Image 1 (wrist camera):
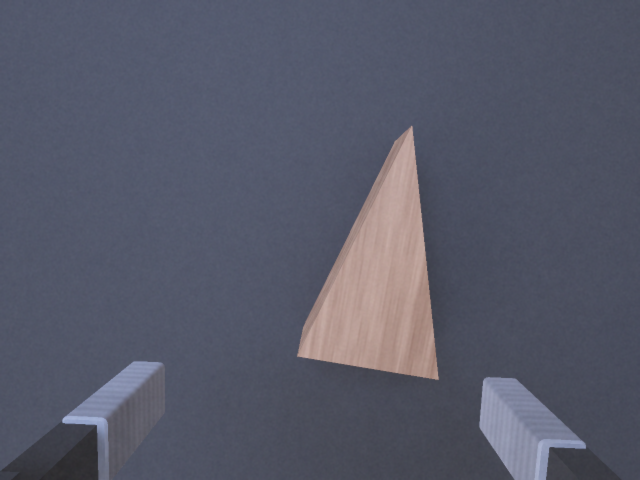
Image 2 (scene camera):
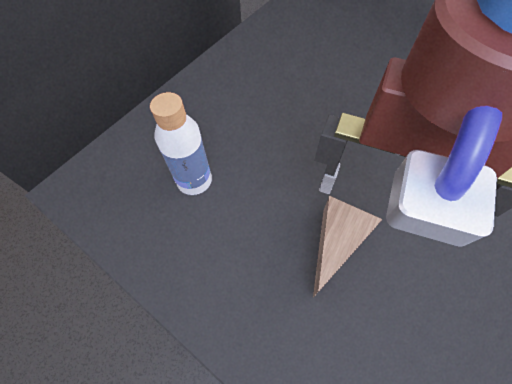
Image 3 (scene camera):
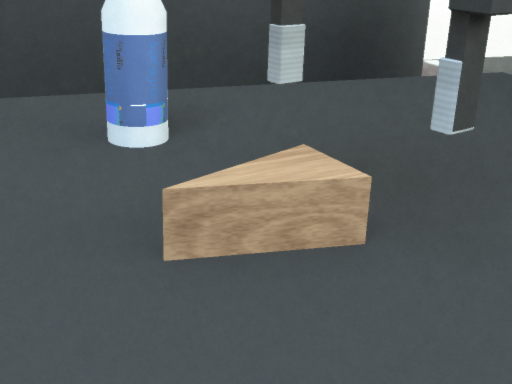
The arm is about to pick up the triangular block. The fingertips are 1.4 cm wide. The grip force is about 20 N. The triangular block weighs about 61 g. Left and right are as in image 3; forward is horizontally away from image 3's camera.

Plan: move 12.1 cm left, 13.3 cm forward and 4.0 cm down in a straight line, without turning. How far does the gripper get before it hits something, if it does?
About 12.1 cm
